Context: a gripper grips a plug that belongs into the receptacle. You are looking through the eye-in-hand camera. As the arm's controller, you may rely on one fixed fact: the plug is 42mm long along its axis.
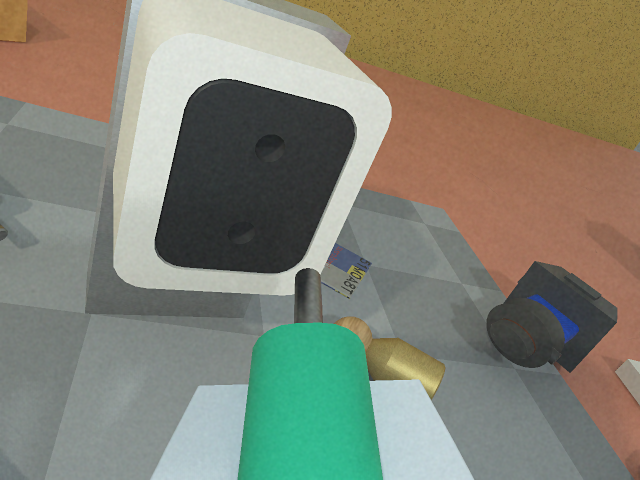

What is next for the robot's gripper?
Swing the plug's back end 15° right and 9° farther from the camera, pivoting on its tip. Turn it 21° clockwise, as seen from its back end. Move the plug 0.5 mm left and 15.5 mm closer to the camera. Then guide it straight in.
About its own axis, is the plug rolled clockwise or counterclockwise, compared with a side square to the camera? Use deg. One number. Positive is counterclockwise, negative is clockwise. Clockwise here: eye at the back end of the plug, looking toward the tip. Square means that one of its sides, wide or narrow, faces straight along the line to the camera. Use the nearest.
1
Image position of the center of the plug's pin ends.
(309, 317)
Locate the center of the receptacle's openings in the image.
(255, 192)
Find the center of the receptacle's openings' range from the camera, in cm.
9.4 cm
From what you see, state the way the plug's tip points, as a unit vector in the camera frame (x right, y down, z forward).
[-0.03, -0.56, 0.83]
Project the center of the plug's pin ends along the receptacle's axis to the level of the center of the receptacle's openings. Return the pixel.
(280, 248)
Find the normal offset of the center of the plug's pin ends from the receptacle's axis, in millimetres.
15.5
